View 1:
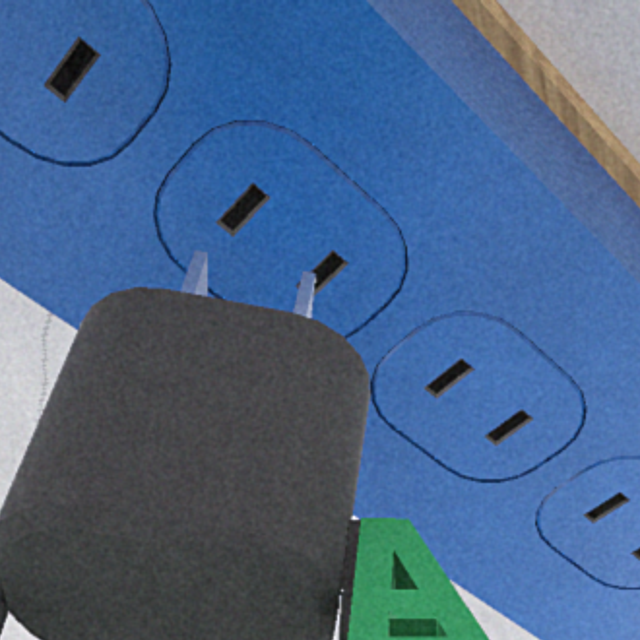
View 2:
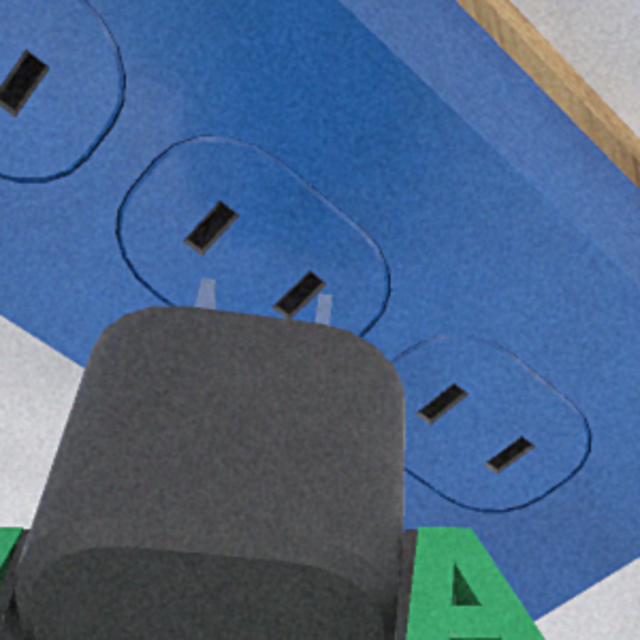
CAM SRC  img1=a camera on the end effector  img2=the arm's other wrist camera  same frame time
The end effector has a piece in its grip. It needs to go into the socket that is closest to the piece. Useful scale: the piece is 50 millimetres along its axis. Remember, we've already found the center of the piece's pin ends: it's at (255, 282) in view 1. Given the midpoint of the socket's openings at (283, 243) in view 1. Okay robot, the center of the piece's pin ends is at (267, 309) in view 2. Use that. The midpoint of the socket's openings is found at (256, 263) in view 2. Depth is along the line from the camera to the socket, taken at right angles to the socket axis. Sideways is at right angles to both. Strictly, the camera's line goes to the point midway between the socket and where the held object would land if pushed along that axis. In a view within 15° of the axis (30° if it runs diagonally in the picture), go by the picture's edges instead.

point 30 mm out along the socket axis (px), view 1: (255, 394)
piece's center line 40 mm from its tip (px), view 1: (185, 532)
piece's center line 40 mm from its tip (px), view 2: (225, 557)
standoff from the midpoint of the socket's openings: 9 mm
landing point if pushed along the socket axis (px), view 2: (277, 264)
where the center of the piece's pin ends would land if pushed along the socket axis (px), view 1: (263, 242)

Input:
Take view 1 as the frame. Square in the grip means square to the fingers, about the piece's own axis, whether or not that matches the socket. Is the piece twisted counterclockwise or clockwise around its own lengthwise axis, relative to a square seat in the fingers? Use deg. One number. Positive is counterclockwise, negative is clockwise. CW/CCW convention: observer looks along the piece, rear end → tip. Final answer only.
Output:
-11

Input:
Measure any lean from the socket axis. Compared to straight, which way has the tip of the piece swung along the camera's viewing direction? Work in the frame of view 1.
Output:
Toward the camera

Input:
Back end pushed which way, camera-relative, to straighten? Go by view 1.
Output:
Toward the camera.

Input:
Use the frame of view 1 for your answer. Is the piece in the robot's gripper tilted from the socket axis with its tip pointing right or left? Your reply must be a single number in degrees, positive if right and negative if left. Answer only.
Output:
2

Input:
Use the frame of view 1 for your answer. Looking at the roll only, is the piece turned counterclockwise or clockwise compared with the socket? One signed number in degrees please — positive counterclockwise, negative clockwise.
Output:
35

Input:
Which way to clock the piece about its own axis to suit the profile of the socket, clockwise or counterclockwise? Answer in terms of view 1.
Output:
clockwise

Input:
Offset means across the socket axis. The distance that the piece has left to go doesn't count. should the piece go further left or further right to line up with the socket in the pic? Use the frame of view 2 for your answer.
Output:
further left

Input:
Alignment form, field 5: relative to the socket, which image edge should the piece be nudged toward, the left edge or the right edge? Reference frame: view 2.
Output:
Left edge
